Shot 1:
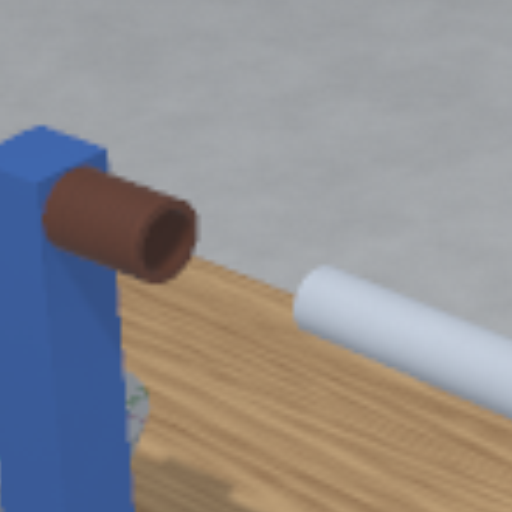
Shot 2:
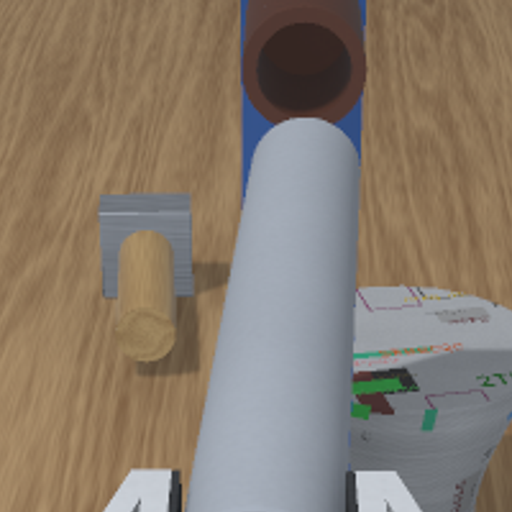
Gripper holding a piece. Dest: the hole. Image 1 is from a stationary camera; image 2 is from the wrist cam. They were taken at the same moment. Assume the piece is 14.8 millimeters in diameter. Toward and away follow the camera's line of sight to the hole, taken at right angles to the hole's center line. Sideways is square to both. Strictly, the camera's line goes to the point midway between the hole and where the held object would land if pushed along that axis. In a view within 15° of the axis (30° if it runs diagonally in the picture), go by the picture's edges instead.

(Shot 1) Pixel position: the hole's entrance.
(167, 242)

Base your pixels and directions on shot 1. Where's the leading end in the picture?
(318, 298)

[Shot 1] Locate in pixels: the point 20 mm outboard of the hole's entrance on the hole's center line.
(233, 267)

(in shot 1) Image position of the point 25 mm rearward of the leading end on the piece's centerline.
(405, 334)

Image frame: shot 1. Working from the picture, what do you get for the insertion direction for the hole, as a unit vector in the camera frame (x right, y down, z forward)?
[-0.85, -0.21, 0.48]

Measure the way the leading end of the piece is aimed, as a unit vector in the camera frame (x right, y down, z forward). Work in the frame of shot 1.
[-0.82, -0.22, 0.52]

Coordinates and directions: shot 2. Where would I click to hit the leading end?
(305, 171)

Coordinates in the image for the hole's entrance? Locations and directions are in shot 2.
(304, 70)

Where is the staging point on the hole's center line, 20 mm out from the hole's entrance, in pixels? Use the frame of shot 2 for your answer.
(304, 112)

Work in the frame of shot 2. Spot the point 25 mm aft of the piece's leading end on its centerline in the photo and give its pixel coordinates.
(297, 243)

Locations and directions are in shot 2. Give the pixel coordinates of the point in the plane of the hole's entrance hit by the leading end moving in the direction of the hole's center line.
(304, 70)

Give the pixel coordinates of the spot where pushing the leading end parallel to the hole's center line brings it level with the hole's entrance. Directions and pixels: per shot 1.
(166, 241)

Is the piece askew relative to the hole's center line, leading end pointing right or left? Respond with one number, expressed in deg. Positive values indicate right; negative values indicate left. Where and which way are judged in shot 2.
2.7

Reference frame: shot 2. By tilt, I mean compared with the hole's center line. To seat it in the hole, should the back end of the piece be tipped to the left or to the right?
right
